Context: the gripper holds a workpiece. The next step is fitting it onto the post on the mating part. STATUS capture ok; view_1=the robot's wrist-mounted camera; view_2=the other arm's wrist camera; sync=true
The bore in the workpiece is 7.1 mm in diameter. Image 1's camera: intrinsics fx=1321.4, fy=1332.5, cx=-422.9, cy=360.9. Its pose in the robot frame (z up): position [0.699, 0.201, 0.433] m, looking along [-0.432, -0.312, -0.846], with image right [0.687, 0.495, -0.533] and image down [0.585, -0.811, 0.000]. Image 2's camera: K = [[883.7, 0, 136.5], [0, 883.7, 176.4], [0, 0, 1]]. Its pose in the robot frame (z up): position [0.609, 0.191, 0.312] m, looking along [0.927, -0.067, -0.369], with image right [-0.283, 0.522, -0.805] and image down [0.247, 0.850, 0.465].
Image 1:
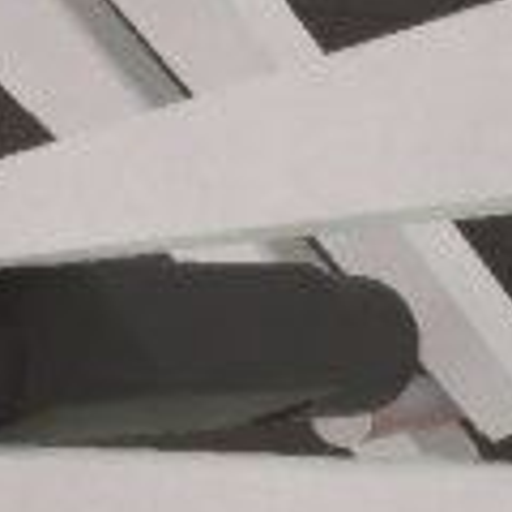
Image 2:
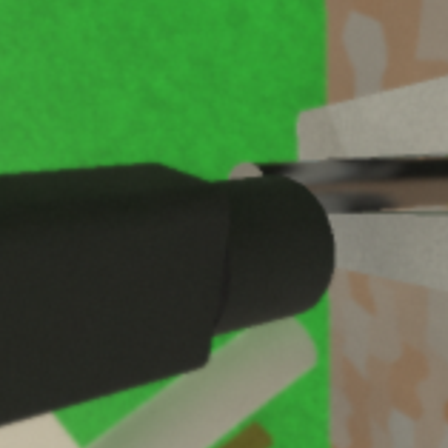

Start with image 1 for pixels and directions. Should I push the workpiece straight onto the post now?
Not yet. Swing the workpiece's tail end 4 degrees toward the bottom of the picture, pivoting on its leading end. Shift the workpiece 0.7 cm toward the bottom of the picture and 0.3 cm further from the camera. Then guide it straight on.
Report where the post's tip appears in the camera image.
[341, 416]
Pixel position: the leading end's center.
[348, 345]
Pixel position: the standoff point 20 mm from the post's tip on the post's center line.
[227, 440]
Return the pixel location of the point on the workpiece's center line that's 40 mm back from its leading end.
[97, 354]
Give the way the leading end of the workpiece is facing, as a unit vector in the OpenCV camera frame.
[0.87, -0.03, 0.50]
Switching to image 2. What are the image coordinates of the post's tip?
[246, 191]
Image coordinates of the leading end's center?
[279, 245]
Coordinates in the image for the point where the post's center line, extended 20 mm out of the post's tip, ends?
[98, 199]
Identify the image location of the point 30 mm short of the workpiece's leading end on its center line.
[46, 287]
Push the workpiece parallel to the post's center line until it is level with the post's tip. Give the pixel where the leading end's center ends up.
[283, 244]
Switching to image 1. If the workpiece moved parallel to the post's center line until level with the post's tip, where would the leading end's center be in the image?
[351, 344]
